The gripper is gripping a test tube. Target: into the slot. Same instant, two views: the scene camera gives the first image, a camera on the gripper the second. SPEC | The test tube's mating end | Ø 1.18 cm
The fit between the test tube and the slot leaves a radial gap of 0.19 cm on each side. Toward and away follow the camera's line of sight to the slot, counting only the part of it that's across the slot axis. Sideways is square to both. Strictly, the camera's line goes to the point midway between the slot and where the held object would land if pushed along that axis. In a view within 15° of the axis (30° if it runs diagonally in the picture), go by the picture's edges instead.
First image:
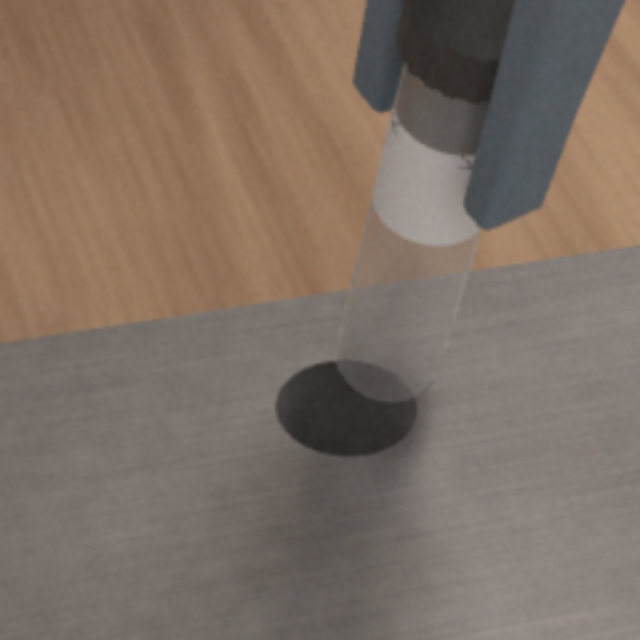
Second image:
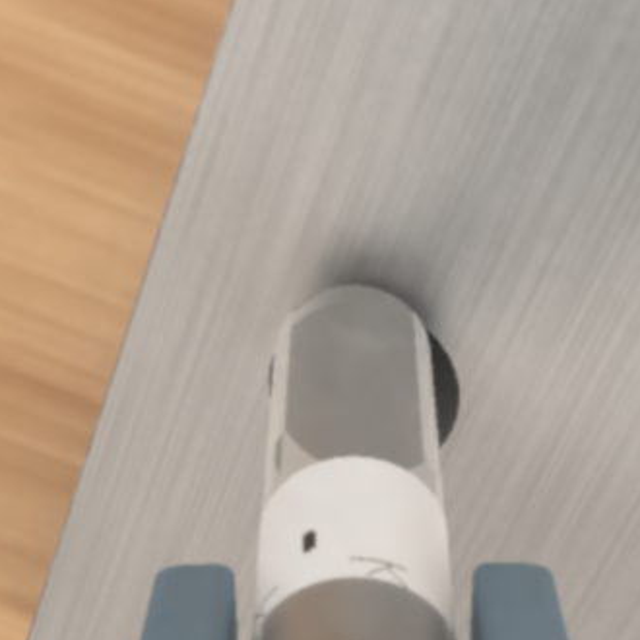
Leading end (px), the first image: (386, 363)
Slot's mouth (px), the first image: (346, 407)
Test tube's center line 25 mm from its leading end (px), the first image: (427, 210)
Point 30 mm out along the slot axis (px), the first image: (359, 189)
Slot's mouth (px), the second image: (363, 391)
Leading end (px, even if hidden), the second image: (352, 350)
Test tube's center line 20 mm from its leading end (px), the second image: (352, 486)
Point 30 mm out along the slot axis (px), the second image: (275, 601)
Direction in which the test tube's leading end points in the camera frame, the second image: [0.01, -0.56, 0.83]
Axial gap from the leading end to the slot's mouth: 3.6 mm
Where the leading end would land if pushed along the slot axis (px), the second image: (361, 330)
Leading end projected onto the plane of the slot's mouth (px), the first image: (384, 388)
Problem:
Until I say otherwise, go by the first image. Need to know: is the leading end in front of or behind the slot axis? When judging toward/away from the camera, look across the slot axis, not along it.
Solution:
Behind
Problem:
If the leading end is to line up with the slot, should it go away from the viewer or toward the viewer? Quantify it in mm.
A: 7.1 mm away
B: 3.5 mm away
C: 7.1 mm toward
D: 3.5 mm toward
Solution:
D
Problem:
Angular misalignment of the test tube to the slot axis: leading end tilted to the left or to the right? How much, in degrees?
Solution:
7° left
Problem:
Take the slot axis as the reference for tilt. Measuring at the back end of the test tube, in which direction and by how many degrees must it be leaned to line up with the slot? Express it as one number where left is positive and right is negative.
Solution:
+7°
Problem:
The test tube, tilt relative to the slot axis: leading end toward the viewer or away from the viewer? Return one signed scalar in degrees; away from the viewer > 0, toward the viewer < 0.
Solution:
9
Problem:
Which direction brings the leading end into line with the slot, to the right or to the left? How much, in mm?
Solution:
4.0 mm left
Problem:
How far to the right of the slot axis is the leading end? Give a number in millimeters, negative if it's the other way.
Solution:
4.0
